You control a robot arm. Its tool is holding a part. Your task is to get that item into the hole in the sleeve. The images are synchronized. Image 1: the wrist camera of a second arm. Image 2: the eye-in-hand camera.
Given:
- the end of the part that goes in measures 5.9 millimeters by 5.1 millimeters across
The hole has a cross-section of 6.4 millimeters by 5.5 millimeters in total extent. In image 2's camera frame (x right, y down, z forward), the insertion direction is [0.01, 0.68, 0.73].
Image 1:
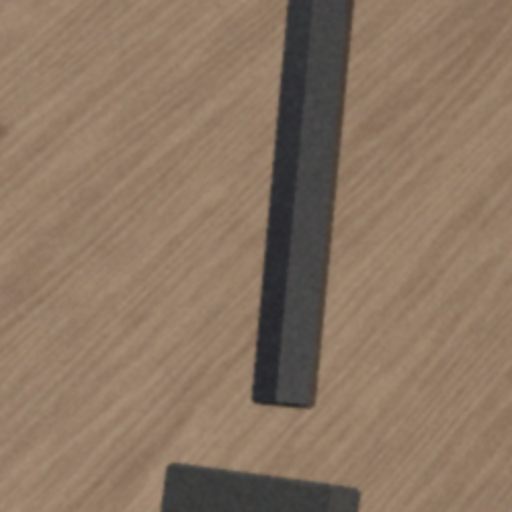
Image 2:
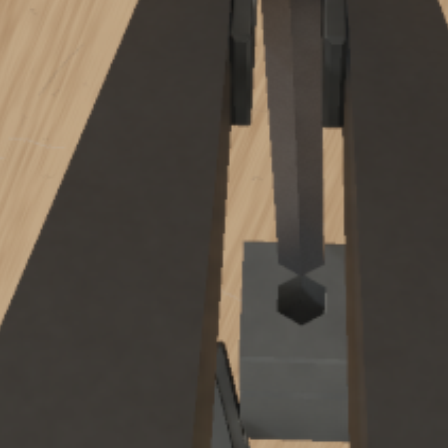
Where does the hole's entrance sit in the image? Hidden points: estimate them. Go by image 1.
(268, 475)

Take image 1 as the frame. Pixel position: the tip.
(283, 406)

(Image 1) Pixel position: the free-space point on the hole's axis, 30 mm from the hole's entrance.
(317, 125)

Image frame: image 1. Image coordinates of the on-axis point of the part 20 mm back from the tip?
(304, 175)

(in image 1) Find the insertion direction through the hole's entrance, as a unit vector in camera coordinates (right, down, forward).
[-0.14, 0.99, 0.05]

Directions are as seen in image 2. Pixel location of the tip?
(301, 252)

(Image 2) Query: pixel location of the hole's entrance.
(301, 299)

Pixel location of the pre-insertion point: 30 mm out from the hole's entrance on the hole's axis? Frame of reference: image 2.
(307, 160)

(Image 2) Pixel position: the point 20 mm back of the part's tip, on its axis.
(298, 167)

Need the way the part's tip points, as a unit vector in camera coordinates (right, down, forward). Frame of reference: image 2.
[0.05, 0.64, 0.76]

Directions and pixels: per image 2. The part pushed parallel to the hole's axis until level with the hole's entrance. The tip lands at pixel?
(300, 278)

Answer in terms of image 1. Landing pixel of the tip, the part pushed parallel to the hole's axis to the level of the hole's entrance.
(273, 476)

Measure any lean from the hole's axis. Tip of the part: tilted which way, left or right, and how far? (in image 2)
2° to the right

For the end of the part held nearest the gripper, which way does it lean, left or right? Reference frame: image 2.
left

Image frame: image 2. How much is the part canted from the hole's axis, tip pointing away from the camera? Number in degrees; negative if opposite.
3

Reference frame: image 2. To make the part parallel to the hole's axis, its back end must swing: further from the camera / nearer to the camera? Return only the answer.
further

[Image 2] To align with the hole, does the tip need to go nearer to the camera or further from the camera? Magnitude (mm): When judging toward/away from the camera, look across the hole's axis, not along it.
2.6 mm nearer

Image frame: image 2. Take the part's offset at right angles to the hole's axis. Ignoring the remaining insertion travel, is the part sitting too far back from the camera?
Yes.

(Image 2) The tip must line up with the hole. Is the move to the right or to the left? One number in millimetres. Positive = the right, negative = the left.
0.2

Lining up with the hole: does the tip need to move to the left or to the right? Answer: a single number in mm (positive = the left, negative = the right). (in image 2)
-0.2

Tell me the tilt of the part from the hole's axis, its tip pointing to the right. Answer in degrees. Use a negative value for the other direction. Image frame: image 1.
3

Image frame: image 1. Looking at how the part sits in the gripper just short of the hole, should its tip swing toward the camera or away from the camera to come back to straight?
Its tip should swing 2° toward the camera.

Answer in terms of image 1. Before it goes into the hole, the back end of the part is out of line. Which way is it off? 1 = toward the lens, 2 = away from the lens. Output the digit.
1
